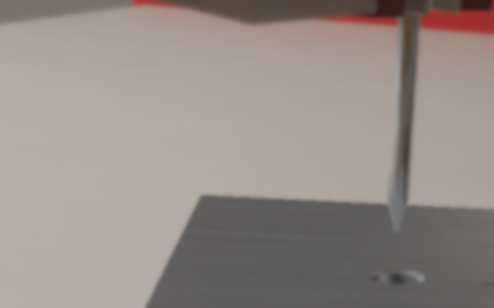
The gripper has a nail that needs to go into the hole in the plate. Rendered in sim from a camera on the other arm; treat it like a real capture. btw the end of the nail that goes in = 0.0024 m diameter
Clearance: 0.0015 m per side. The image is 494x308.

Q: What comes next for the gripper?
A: It's lined up and straight, so guide it straight in.
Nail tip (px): [396, 231]
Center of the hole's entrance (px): [396, 276]
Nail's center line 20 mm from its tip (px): [407, 48]
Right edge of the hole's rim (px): [420, 277]
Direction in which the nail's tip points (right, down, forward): [-0.06, 0.95, 0.31]
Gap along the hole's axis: 5.4 mm
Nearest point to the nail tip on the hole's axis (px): [399, 229]
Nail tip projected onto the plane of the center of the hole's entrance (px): [393, 278]
